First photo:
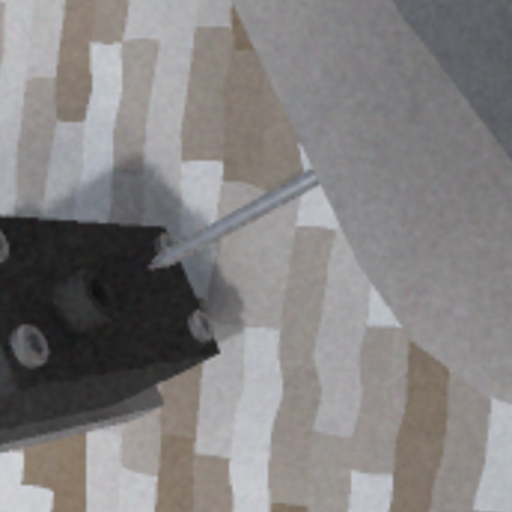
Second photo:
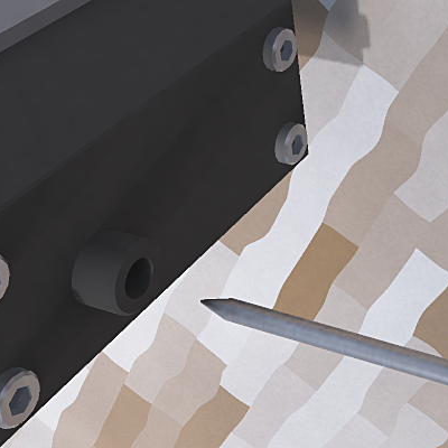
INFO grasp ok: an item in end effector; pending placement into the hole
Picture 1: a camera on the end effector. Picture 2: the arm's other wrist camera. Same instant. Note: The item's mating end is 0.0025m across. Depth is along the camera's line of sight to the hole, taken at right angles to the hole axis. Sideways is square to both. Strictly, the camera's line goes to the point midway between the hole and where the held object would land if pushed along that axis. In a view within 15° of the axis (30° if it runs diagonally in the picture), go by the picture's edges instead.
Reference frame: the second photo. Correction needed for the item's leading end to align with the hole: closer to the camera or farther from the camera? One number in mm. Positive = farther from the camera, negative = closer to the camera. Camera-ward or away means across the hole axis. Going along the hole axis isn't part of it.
0.2

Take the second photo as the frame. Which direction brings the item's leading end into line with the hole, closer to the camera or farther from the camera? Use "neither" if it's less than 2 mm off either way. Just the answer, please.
neither

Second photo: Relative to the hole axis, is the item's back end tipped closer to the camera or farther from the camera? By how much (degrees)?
0°

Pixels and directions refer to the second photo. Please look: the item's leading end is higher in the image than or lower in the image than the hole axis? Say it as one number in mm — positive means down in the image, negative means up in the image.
0.6
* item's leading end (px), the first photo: (146, 268)
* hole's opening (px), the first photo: (100, 292)
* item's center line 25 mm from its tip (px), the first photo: (290, 190)
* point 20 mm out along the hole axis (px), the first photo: (209, 233)
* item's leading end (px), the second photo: (201, 301)
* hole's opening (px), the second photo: (139, 278)
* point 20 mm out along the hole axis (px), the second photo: (287, 320)
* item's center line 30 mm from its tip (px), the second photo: (440, 370)
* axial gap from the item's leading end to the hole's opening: 8.9 mm
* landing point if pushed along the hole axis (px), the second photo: (136, 282)
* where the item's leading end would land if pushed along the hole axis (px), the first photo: (99, 294)

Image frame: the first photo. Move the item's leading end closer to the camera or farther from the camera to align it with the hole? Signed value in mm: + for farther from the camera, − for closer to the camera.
0.6
